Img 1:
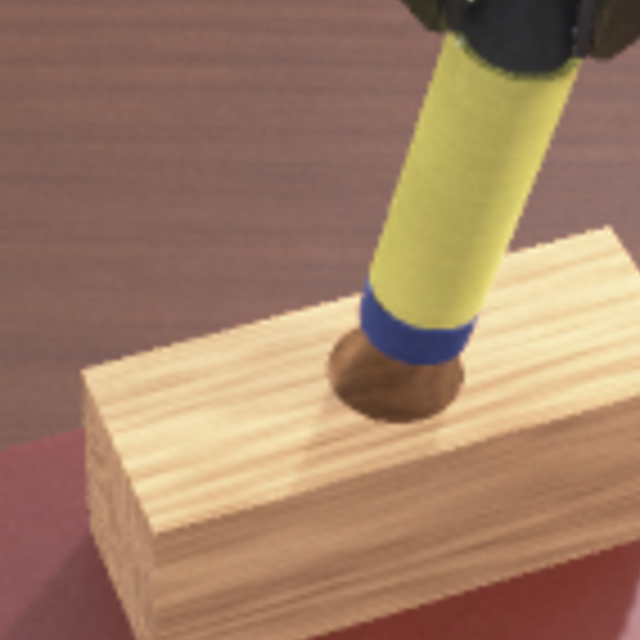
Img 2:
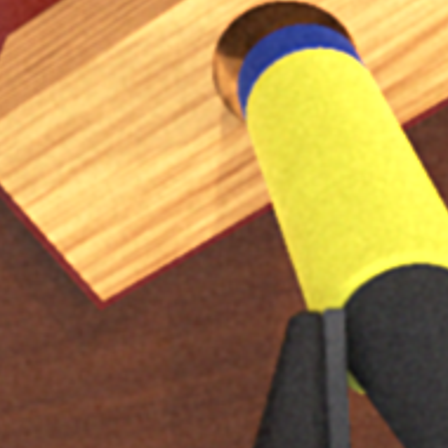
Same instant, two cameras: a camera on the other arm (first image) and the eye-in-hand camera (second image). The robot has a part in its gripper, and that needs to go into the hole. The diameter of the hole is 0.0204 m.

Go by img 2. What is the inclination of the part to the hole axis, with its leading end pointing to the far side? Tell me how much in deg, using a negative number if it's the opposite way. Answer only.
-1

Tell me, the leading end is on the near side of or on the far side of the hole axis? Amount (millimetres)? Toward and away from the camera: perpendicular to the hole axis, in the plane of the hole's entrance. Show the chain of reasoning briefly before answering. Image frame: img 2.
Img 2: leading end at (299, 80), hole at (285, 68)
Img 1: leading end at (413, 324), hole at (395, 370)
Let g be the gap along the axis, d the offset away from img 2's camera, and s the offset to the right in img 2
s ≈ 1.7 mm
In img 2 it looks 1.8 mm out along the axis: 0.42 g + 0.91 d - 0.01 s = 1.8
In img 1 it looks 6.9 mm out along the axis: 0.67 g - 0.74 d = 6.9
Solving: g = 8.3 mm, d = -1.8 mm
Answer: Near side, 1.8 mm

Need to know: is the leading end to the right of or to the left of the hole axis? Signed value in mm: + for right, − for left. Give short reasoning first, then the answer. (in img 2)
Leading end at (299, 80), hole at (285, 68)
Gap along the axis ≈ 8.3 mm
Pushed straight in, it lands at (296, 55)
Its miss has a component of 12.6 px right
Scale that way ≈ 7.26 px/mm
Offset = 12.6 / 7.26 = 1.7 mm
Answer: 1.7
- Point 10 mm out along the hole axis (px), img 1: (401, 324)
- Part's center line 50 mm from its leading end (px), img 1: (507, 65)
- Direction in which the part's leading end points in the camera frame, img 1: [-0.14, 0.50, 0.85]
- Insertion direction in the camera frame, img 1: [0.00, 0.54, 0.84]
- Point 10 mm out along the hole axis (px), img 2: (287, 99)
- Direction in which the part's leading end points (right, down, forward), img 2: [-0.15, -0.43, 0.89]
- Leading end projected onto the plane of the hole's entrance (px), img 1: (408, 363)
